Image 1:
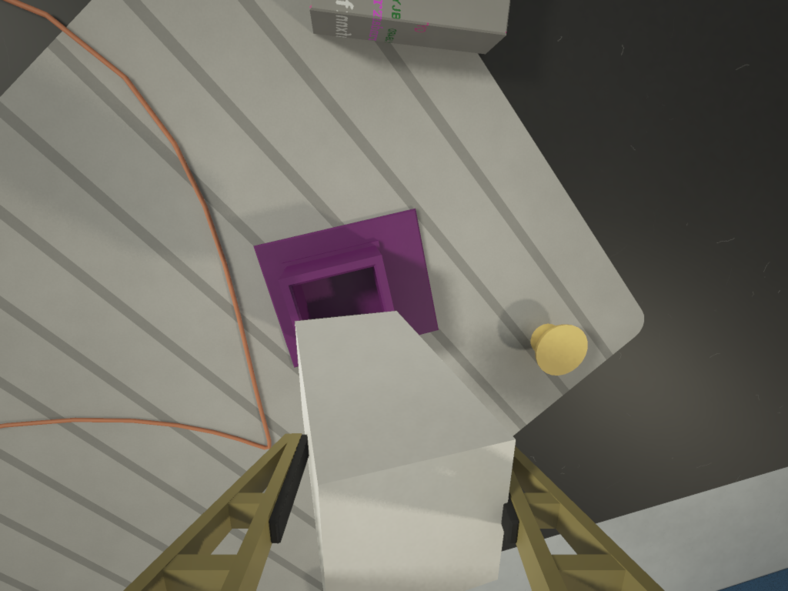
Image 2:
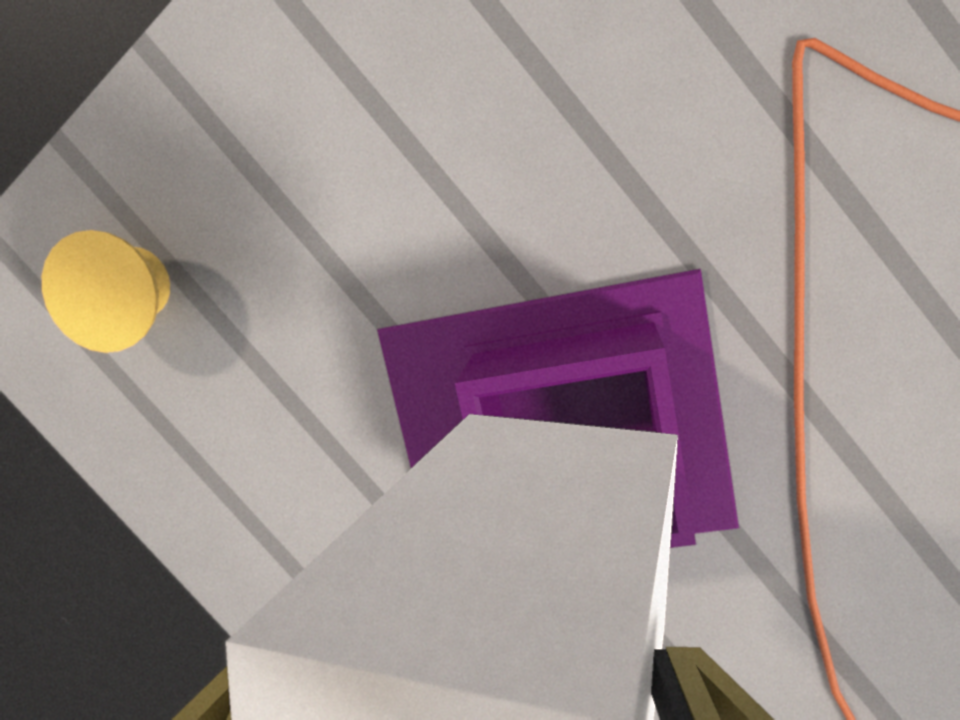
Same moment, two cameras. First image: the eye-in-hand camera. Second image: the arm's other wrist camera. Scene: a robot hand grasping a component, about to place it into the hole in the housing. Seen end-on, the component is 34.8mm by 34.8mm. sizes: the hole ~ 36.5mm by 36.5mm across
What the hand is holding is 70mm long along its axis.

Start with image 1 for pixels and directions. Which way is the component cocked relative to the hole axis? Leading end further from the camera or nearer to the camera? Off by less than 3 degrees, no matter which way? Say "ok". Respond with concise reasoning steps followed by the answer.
Leading end at [349, 361]
50 mm back along its center line: [390, 461]
If it were straight, that would be at [356, 463]
The difference has a component of 4.2 px further from the camera
At about 3.66 px/mm, that's 4.2 / 3.66 = 1.1 mm
Its rear end leans asin(1.1 / 50) = 1° that way, so its leading end points nearer to the camera
Answer: ok
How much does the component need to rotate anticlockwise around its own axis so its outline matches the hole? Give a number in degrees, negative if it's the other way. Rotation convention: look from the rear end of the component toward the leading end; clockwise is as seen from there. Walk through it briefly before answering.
Across its leading end, its midline runs from [298, 368] to [396, 355]
Matched to the hole, that would run from [300, 378] to [395, 346]
So it's rolled about 12° clockwise
Answer: 12
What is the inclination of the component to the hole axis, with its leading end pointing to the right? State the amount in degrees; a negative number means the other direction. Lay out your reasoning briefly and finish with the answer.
Leading end at [349, 361]
50 mm back along its center line: [390, 461]
If it were straight, that would be at [356, 463]
The difference has a component of 34.1 px to the right
At about 4.44 px/mm, that's 34.1 / 4.44 = 7.7 mm
Its rear end leans asin(7.7 / 50) = 9° that way, so its leading end points to the left
Answer: -9
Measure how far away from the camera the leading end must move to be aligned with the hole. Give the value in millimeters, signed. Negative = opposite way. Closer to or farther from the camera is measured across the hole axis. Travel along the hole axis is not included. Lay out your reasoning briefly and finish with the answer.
Image 1: leading end at [349, 361], hole at [343, 315]
Image 2: leading end at [565, 521], hole at [576, 464]
Let g be the gap along the axis, d the offset away from image 1's camera, and s the offset to the right in image 1
s ≈ 1.1 mm
In image 1 it looks 16.5 mm out along the axis: 0.33 g + 0.94 d - 0.01 s = 16.5
In image 2 it looks 9.7 mm out along the axis: 0.37 g - 0.93 d + 0.03 s = 9.7
Solving: g = 37.3 mm, d = 4.5 mm
Answer: -4.5
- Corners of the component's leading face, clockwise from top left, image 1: [294, 321], [396, 310], [395, 396], [302, 412]
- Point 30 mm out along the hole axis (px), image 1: [345, 342]
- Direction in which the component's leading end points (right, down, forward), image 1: [-0.30, -0.29, 0.91]
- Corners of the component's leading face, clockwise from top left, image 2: [469, 414], [677, 434], [663, 629], [468, 596]
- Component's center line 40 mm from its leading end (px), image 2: [505, 656]
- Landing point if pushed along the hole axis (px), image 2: [571, 444]
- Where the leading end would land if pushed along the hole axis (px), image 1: [346, 324]
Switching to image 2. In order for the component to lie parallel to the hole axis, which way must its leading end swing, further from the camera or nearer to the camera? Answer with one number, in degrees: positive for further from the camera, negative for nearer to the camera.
-1
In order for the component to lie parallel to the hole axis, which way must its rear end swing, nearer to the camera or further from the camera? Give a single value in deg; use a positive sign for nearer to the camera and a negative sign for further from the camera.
-1
